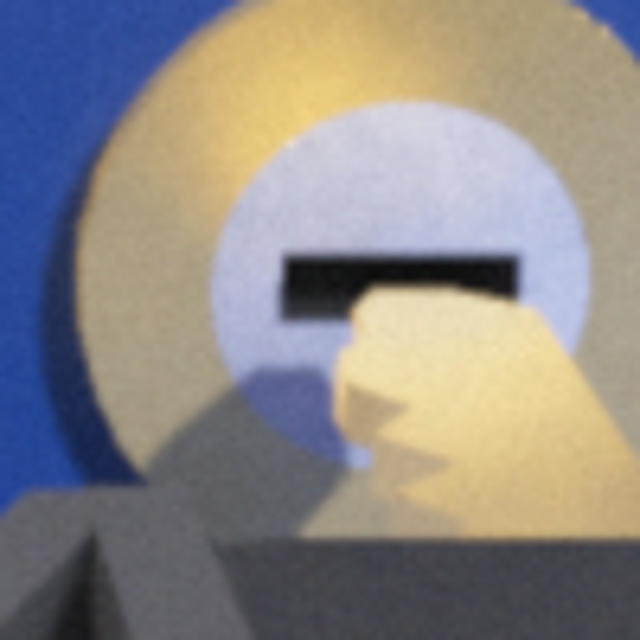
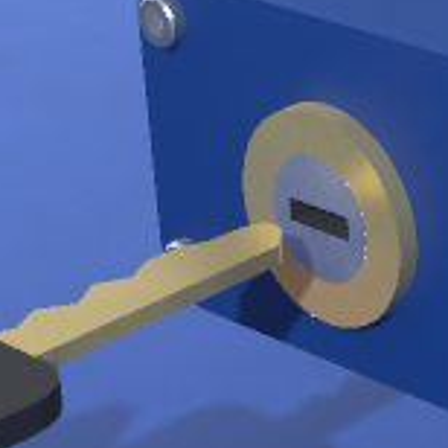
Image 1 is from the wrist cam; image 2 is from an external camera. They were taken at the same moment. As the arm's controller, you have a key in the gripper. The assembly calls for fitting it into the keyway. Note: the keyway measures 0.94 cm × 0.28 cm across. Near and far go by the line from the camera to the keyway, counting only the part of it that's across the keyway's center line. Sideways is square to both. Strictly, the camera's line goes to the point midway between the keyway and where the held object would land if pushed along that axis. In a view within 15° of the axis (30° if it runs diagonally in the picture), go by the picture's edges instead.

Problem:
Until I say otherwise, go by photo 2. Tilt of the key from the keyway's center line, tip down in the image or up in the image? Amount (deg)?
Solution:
0°
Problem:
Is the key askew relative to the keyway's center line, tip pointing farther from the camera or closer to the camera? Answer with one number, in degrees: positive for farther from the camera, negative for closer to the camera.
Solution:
0
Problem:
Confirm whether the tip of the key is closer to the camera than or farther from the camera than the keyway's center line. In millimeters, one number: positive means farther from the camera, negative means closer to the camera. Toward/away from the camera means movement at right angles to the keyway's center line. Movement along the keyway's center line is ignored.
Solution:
0.3
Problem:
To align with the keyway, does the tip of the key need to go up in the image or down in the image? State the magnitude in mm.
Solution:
0.5 mm down
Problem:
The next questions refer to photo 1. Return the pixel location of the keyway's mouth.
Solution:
(399, 288)
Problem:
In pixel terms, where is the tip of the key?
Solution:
(406, 317)
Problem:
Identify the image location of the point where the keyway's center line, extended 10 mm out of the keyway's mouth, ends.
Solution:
(435, 353)
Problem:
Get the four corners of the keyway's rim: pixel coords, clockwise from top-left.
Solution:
(280, 253), (522, 253), (518, 324), (278, 324)
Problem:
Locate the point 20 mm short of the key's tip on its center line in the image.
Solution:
(486, 463)
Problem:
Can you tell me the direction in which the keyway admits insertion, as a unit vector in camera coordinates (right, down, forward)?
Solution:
[0.00, -0.34, 0.94]
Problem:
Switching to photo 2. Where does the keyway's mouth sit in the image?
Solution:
(319, 219)
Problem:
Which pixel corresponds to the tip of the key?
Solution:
(273, 234)
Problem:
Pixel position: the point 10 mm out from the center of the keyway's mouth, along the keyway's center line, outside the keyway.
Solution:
(246, 252)
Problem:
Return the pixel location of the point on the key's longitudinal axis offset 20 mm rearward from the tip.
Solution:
(118, 304)
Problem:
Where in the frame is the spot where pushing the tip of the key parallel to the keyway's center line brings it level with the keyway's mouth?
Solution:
(315, 215)
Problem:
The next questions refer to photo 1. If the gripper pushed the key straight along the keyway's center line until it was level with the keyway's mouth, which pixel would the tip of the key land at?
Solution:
(386, 280)
